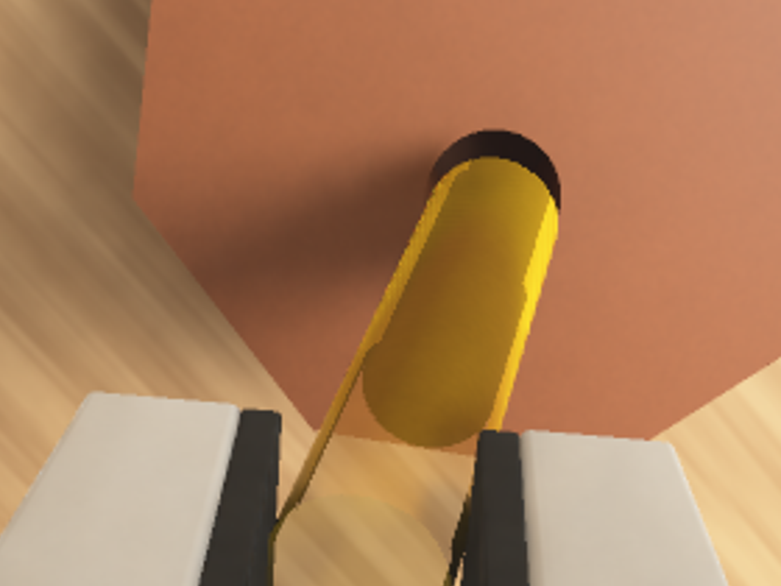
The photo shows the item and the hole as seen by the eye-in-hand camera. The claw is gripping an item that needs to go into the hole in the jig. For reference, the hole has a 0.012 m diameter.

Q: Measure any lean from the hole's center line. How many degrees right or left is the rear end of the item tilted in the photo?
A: 9° left.
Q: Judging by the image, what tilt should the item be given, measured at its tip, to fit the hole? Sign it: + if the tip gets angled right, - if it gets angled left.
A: -9°
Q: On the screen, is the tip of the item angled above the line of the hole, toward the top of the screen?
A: Yes
